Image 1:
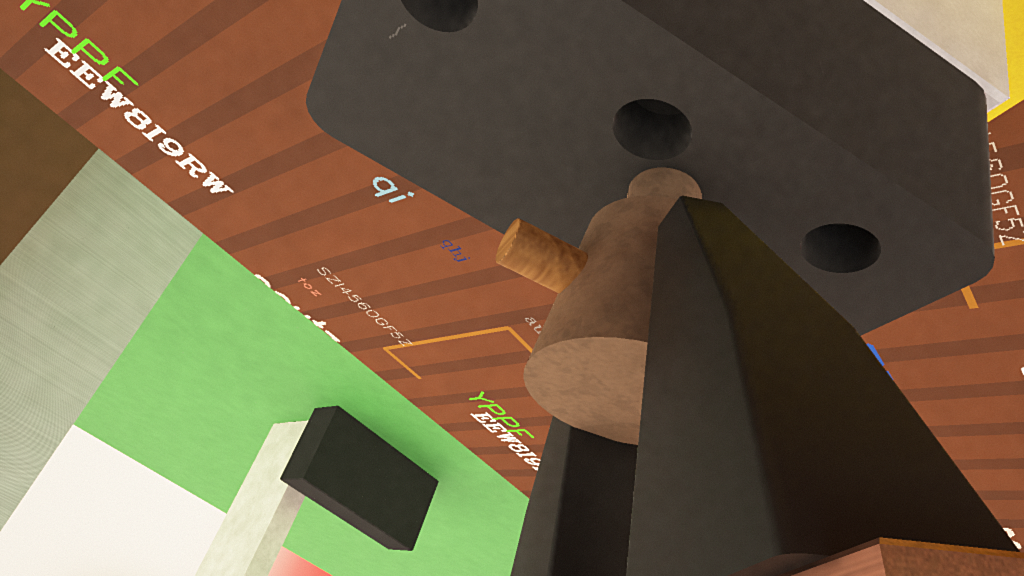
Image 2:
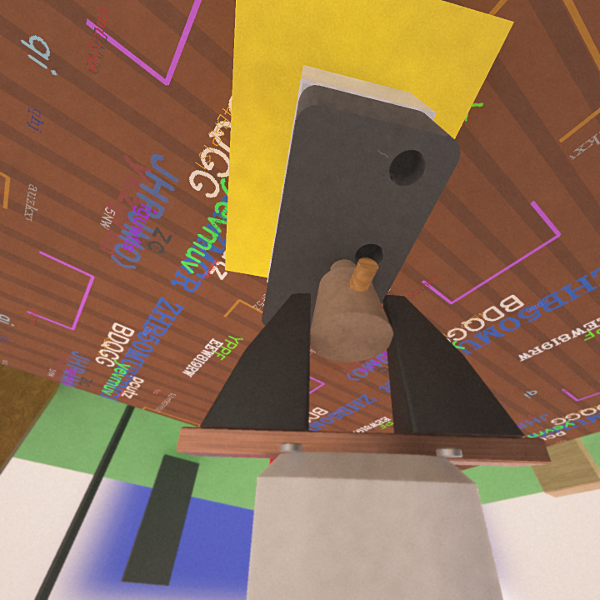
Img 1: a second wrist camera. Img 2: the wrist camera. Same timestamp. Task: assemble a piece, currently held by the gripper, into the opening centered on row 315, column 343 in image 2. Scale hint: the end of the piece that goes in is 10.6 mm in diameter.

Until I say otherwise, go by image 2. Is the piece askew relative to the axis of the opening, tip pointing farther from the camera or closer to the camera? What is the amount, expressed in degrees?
closer, 4°
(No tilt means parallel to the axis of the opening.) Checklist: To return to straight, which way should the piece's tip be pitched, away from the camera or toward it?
The tip should be pitched 4° away from the camera.
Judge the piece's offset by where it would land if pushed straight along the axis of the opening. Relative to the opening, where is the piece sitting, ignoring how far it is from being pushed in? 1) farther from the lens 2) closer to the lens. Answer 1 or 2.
2
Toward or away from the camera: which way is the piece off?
Toward the camera
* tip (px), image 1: (665, 191)
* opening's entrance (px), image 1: (839, 249)
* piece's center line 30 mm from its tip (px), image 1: (634, 367)
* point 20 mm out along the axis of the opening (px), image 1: (829, 363)
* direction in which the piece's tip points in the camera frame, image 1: [0.23, -0.80, 0.55]
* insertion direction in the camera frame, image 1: [0.29, -0.78, 0.55]
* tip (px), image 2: (343, 269)
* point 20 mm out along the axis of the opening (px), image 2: (347, 350)
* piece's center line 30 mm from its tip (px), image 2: (349, 329)
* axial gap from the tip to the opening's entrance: 0.5 mm
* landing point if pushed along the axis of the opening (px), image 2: (343, 268)
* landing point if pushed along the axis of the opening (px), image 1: (665, 189)
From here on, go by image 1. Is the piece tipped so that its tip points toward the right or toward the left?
Its tip points toward the left.
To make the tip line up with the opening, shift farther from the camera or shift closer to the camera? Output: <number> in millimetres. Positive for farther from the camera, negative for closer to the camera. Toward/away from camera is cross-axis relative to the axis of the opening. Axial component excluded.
7.6
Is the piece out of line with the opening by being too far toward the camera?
Yes
